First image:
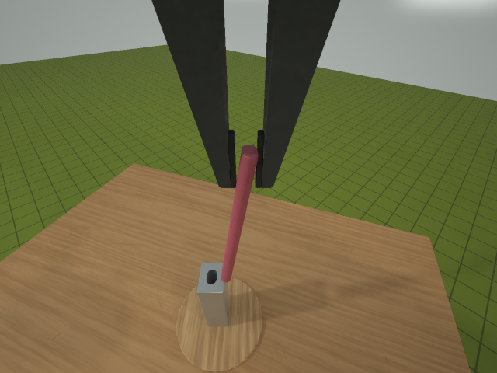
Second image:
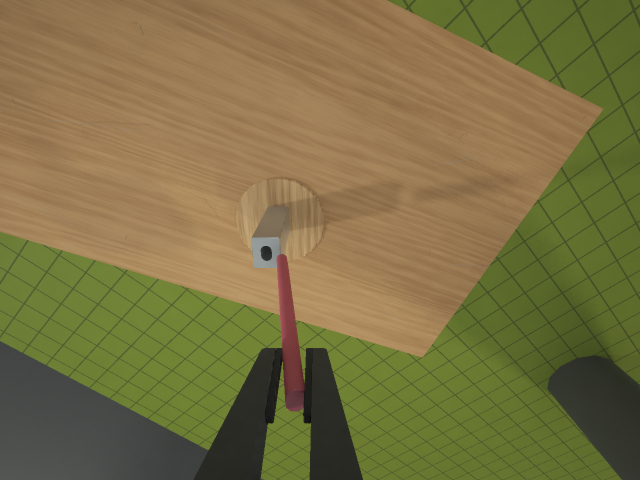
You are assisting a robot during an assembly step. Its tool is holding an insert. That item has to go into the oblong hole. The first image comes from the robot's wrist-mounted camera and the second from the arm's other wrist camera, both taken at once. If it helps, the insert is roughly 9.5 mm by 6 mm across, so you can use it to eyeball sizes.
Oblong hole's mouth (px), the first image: (211, 276)
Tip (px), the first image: (226, 275)
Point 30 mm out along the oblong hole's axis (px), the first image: (206, 249)
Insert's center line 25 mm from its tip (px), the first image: (230, 251)
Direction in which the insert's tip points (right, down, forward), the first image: [-0.16, 0.75, 0.64]
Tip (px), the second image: (282, 261)
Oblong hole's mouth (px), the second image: (266, 253)
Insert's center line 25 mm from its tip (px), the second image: (284, 285)
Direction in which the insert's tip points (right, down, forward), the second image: [-0.16, -0.41, 0.90]
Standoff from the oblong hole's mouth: 5.8 mm
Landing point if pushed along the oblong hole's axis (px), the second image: (283, 256)
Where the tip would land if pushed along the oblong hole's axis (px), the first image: (226, 279)
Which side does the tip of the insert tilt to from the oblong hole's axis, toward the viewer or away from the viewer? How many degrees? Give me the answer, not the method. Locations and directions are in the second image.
Away, 3.3 degrees
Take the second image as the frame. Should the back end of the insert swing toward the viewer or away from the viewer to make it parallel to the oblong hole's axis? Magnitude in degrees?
Away, 3.3 degrees
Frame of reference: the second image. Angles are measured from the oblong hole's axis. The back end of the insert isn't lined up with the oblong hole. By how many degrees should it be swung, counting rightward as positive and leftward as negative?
-8.3°
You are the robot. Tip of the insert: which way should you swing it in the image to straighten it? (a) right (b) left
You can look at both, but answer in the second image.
a
